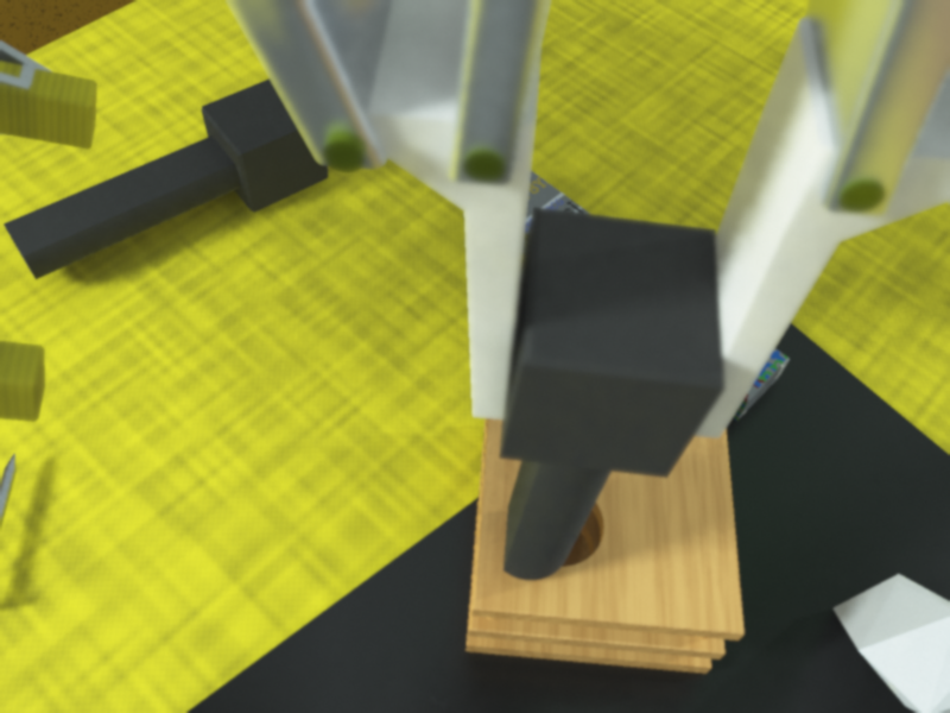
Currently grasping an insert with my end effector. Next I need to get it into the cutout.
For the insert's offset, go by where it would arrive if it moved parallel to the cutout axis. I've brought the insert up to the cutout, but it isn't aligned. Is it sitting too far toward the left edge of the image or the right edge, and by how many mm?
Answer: The left edge, 6 mm

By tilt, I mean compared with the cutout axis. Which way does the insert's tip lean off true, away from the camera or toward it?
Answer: Away

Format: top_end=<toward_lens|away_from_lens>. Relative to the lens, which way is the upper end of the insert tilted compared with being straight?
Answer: top_end=toward_lens

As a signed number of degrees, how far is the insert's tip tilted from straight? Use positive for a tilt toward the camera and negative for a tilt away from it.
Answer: -2.2°

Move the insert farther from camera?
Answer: Yes

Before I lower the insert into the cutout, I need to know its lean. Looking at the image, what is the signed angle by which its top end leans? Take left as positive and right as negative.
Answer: -2.5°

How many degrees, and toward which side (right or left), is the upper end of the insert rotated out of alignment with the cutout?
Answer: 2.5° to the right
